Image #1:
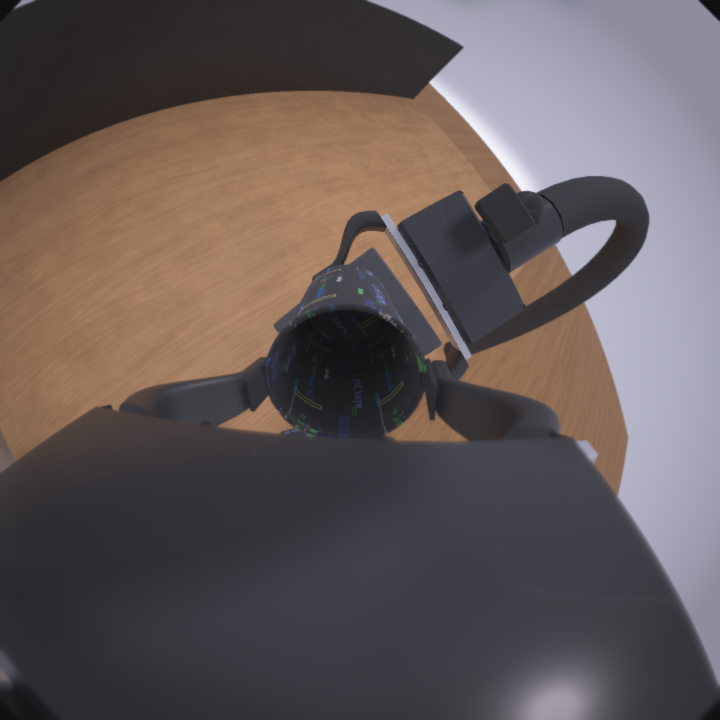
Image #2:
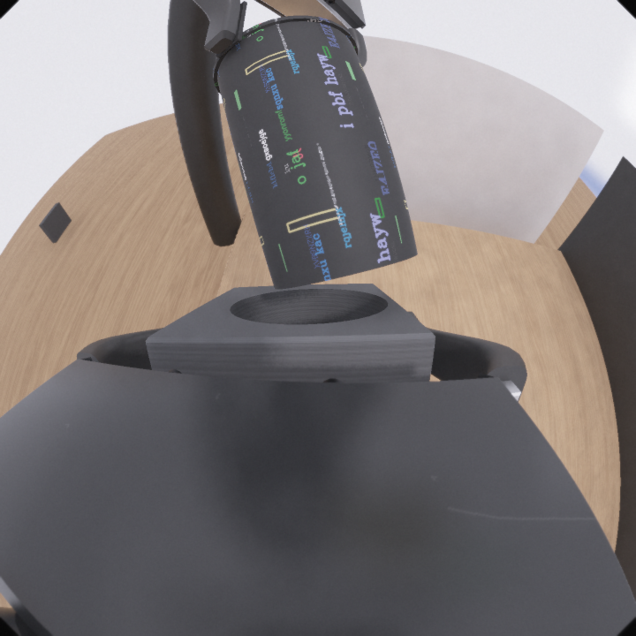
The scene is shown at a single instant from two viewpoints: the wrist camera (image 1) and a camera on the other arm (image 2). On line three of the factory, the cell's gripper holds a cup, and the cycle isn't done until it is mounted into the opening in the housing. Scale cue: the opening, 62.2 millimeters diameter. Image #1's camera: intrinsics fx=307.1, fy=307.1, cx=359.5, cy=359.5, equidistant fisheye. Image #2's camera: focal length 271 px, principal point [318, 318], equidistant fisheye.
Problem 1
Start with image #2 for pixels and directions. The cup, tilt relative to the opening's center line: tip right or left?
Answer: right
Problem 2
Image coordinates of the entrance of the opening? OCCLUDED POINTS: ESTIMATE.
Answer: [308, 301]
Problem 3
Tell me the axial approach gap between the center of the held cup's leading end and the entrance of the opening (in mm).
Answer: 13.4
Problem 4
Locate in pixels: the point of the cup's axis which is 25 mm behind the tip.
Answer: [328, 202]
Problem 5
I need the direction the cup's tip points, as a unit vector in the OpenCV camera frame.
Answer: [0.25, 0.94, 0.22]
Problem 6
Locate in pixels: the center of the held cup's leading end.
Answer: [345, 268]
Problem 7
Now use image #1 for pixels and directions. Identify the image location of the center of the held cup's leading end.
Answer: [346, 305]
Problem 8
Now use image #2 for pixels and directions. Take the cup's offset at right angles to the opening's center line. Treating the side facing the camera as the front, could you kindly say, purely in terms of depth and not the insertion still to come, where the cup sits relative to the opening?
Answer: In front of it
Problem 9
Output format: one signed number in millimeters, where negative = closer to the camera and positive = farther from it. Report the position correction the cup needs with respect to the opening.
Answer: 6.2
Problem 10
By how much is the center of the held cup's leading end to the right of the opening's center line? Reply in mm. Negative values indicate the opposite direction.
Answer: 14.2
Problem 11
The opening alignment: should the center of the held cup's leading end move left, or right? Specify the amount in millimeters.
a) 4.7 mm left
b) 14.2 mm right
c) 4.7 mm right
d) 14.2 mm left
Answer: d
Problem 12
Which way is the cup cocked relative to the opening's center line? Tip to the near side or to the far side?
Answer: near side
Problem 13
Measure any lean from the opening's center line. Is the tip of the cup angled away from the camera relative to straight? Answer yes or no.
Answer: no
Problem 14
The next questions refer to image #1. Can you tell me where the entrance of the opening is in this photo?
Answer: [353, 325]
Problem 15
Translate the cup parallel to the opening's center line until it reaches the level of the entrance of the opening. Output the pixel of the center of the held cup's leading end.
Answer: [348, 303]
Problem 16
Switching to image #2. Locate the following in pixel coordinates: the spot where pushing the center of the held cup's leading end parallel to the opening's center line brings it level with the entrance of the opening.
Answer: [345, 304]
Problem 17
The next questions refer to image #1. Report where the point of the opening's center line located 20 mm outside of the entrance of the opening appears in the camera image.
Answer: [350, 331]
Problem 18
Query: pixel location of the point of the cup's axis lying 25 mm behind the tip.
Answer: [346, 319]
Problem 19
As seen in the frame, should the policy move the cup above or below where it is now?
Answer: Below
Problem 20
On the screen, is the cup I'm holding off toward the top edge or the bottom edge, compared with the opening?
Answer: top
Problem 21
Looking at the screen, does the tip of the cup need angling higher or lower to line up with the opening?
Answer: Lower
